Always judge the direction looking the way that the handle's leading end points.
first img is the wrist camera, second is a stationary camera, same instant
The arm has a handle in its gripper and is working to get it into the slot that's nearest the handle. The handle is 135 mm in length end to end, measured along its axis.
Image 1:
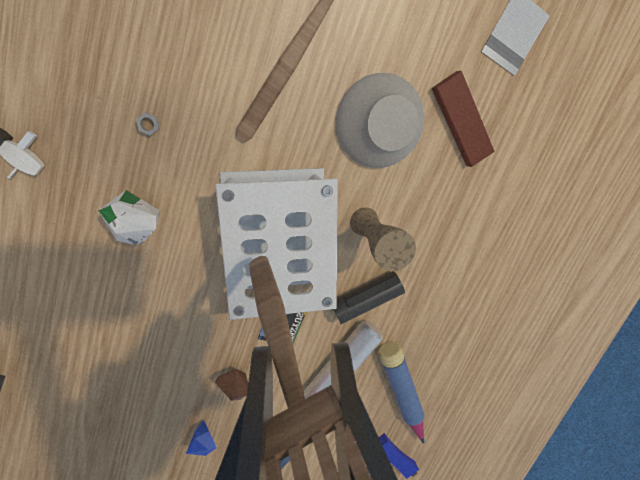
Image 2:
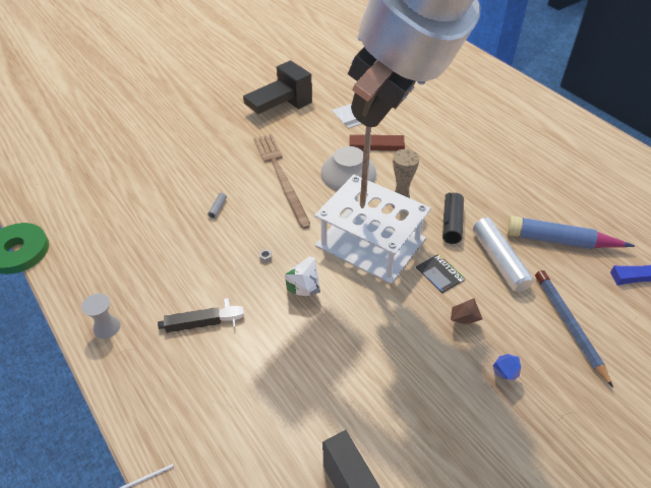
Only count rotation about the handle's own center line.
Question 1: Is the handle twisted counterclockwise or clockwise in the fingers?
Counterclockwise

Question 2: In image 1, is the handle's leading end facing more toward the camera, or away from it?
Away
